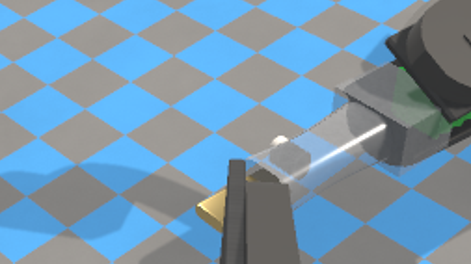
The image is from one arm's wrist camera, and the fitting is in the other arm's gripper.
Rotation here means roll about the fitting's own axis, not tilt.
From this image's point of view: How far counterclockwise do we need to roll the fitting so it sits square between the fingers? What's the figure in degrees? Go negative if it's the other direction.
-29
